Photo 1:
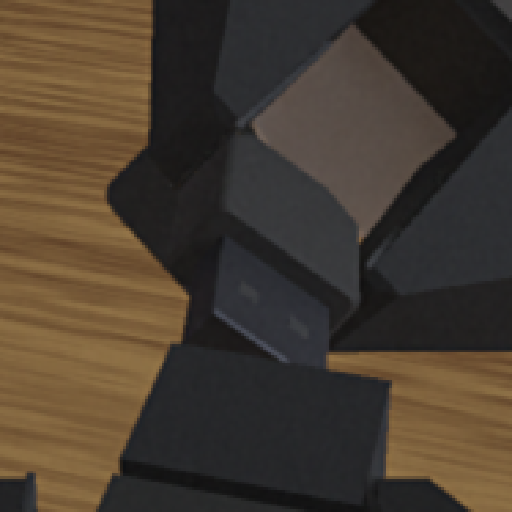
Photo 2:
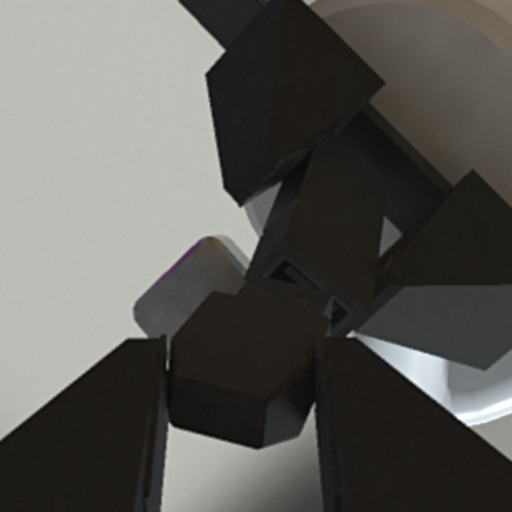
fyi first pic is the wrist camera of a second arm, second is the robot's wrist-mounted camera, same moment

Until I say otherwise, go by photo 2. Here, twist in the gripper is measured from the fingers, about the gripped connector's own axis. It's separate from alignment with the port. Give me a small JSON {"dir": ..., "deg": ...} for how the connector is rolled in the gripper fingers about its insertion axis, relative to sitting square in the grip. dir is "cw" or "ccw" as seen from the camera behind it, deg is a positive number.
{"dir": "cw", "deg": 5}

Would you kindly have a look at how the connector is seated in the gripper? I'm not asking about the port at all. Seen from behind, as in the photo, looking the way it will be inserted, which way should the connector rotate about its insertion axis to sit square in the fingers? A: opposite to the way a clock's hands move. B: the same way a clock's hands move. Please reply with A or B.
A

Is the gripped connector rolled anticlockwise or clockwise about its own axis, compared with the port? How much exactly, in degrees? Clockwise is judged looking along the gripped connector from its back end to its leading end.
Anticlockwise, 36 degrees

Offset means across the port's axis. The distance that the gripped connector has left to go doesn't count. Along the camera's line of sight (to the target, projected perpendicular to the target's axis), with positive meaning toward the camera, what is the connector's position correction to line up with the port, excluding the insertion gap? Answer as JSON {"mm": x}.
{"mm": -3.5}

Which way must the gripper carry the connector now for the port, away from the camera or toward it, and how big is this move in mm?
Away from the camera, 3.5 mm.

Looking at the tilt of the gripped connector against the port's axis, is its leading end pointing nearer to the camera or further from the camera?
Further

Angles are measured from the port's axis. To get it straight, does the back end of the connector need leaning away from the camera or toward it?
Away from the camera

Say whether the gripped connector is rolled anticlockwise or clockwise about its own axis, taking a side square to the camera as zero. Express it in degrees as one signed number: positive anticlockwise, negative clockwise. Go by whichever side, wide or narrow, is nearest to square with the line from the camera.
25

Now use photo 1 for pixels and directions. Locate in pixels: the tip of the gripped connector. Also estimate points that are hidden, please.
(253, 367)

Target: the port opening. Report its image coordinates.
(278, 410)

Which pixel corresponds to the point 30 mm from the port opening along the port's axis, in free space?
(347, 200)

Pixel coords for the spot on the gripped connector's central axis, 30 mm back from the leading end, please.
(271, 188)

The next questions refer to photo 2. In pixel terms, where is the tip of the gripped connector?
(290, 297)

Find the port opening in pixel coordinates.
(306, 296)

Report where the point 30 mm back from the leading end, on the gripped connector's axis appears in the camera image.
(221, 405)

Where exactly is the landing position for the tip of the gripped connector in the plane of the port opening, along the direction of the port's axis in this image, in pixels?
(297, 271)

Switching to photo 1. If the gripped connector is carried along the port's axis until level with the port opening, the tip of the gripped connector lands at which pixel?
(233, 425)

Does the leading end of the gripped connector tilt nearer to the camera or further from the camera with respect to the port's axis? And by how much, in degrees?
Nearer, 6 degrees

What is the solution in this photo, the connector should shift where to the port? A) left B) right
B

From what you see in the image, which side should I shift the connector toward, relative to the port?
The right
